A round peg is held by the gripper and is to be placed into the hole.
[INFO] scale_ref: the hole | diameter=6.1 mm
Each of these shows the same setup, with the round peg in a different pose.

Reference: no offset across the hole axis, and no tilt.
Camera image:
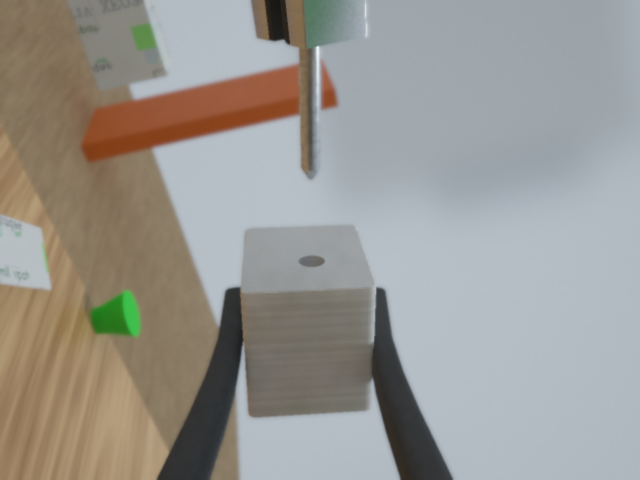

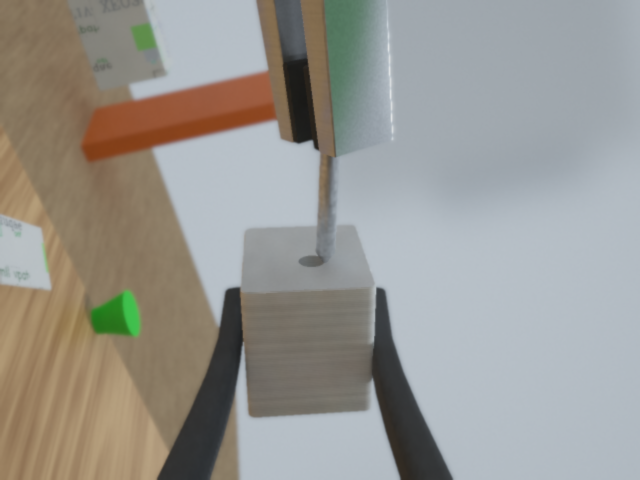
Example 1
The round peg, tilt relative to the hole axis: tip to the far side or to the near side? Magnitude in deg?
4 degrees to the far side
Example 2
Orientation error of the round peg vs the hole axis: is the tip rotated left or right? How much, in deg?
2 degrees left
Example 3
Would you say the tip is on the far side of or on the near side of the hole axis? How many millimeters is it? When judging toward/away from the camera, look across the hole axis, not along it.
0.7 mm to the near side
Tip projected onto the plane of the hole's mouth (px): (324, 262)

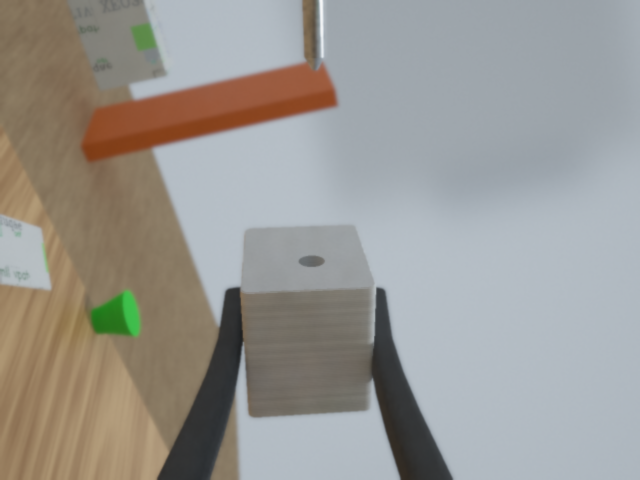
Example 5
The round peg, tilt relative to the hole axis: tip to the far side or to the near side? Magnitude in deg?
2 degrees to the near side
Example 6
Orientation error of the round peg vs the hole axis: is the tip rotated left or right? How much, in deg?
1 degree right
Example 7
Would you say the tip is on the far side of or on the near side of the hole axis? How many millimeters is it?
1.5 mm to the far side
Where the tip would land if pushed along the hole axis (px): (316, 258)

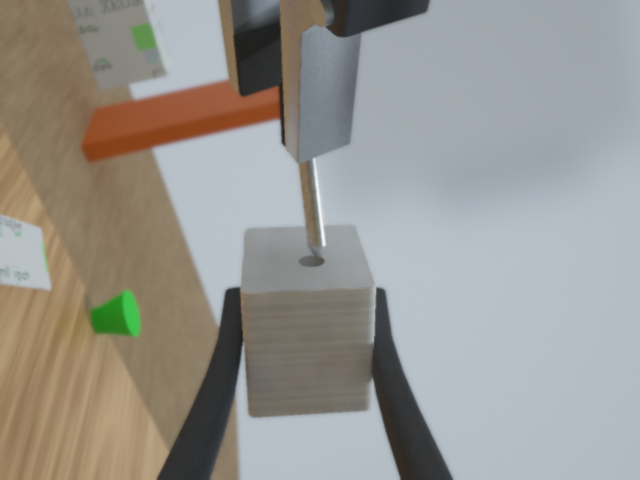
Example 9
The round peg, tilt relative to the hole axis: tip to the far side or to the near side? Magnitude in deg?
24 degrees to the near side
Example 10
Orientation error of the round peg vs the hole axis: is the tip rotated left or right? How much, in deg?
6 degrees right
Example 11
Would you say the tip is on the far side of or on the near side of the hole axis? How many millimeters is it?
1.0 mm to the far side
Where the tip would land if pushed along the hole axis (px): (318, 259)
